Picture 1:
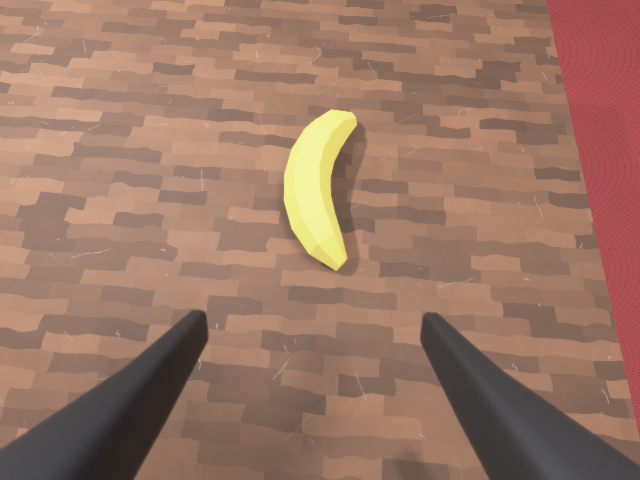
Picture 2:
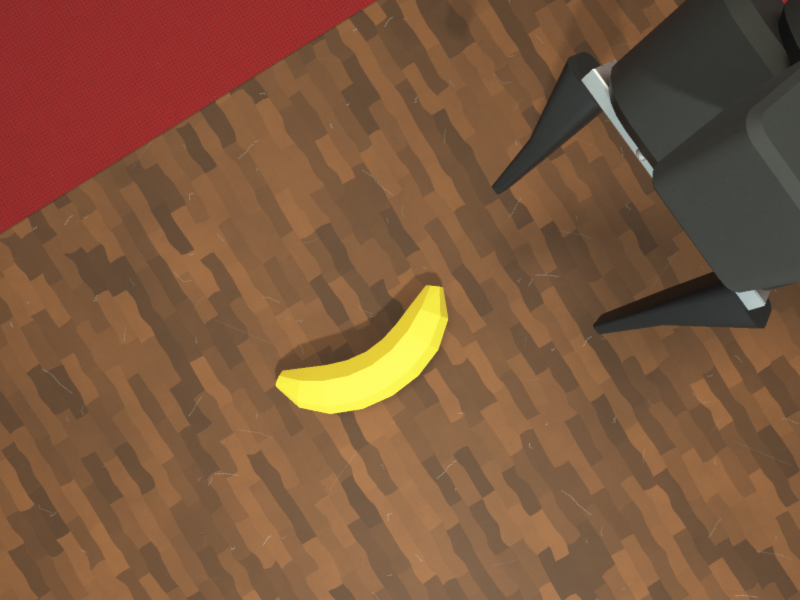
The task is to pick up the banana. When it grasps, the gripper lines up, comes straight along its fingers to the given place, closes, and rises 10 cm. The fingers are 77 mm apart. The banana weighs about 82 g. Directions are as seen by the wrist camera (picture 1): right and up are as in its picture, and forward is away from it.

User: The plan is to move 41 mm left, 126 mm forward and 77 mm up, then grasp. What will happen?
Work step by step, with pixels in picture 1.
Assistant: Open fingertips: [215, 180] and [314, 181]
Their height above the table: 9 mm
Way in: a finger hits the banana at [315, 194].
Answer: A finger hits the banana on the way in.
